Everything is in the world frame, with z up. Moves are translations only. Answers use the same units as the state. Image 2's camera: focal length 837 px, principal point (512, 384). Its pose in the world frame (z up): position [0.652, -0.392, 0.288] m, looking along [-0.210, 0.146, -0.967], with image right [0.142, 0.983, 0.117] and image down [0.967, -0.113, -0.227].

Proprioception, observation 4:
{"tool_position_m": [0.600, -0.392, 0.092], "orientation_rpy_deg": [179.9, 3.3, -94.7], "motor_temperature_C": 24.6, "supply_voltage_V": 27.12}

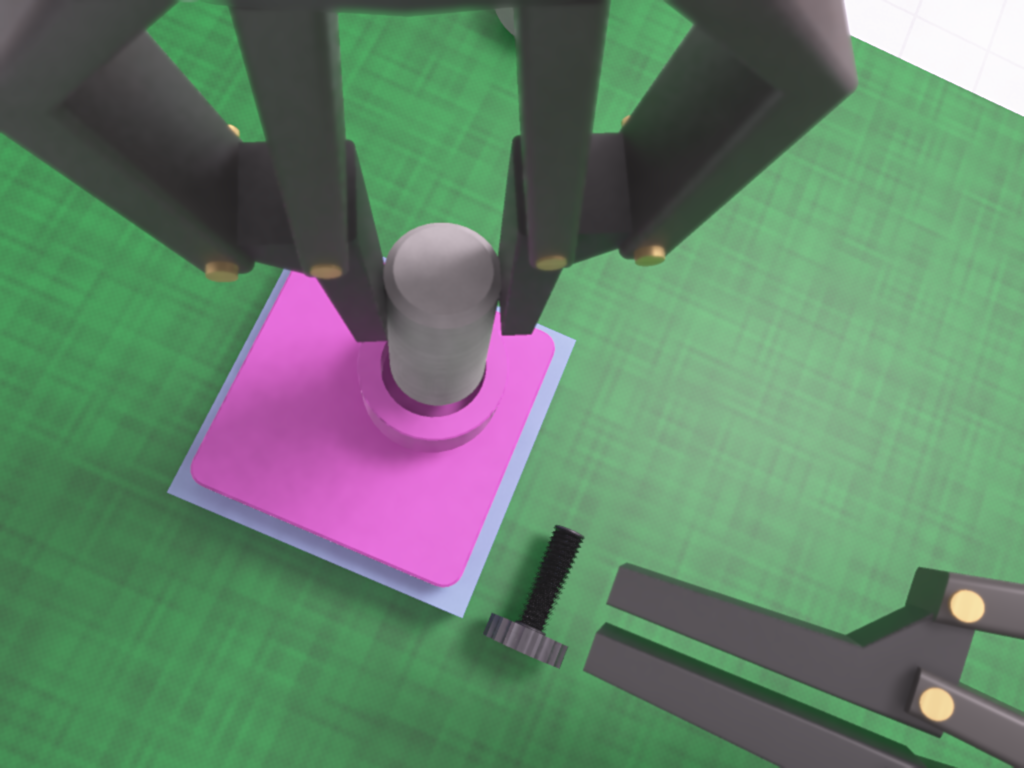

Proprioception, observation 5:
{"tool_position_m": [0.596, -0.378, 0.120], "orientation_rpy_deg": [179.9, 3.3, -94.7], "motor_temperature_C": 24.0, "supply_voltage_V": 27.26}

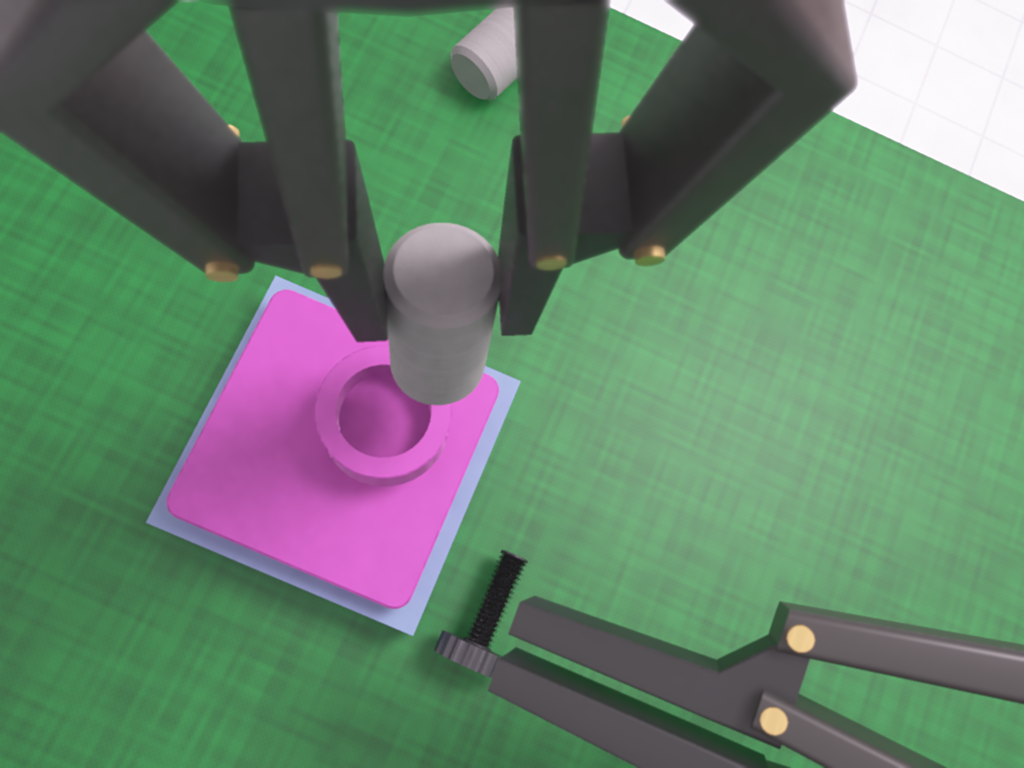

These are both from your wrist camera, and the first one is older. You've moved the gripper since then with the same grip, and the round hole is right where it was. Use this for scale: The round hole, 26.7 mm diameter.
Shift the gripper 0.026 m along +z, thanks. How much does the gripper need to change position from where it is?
[0.000, 0.000, 0.026]

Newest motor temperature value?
24.0 C
